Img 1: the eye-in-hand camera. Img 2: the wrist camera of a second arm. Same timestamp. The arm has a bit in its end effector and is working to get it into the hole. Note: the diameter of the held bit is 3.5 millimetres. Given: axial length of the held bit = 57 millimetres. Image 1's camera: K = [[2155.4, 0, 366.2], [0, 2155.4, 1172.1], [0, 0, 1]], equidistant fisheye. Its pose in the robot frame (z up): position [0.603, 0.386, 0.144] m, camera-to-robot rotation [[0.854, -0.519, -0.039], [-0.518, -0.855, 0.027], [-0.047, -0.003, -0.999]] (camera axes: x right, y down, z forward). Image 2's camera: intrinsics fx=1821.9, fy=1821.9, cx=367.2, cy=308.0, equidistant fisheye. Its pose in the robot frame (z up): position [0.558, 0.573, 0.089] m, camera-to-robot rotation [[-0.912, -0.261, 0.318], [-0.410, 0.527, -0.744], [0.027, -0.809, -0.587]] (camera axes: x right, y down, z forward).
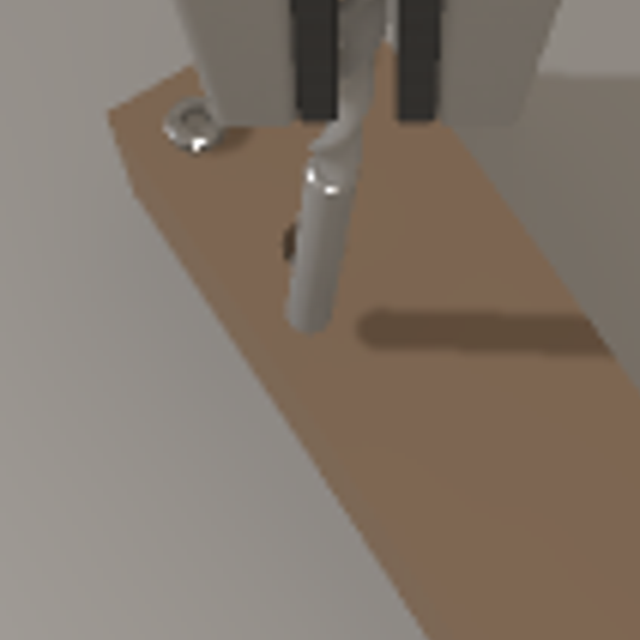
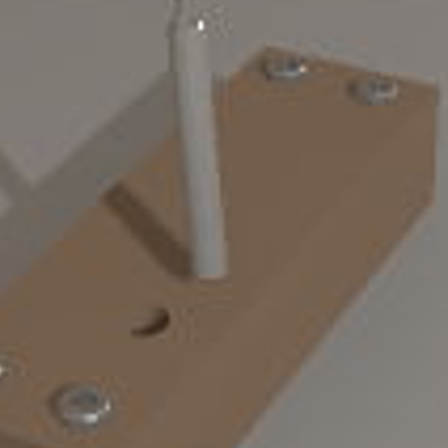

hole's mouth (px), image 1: (314, 244)
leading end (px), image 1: (309, 315)
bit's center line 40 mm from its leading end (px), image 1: (350, 64)
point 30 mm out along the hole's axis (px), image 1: (282, 61)
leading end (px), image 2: (209, 274)
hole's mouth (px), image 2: (143, 320)
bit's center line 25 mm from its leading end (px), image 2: (186, 28)
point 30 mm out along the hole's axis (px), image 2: (129, 37)
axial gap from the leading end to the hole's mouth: 2.7 mm
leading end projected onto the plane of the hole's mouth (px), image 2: (210, 296)
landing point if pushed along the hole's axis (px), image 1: (311, 328)
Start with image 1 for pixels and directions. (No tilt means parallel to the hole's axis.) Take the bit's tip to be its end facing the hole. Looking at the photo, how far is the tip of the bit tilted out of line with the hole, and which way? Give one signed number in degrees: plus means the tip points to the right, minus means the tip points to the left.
-7°
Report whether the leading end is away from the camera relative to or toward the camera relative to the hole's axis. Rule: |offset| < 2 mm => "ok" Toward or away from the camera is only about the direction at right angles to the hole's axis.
toward
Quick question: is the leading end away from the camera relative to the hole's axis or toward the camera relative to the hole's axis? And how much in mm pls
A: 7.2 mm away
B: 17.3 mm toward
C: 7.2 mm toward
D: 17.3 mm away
C
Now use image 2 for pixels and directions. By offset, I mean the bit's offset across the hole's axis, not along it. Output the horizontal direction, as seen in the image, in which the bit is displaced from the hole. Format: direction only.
right
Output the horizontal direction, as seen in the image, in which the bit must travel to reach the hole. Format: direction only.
left
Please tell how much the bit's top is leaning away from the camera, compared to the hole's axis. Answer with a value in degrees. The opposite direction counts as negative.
7
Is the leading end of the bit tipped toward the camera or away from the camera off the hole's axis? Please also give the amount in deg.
toward, 7°
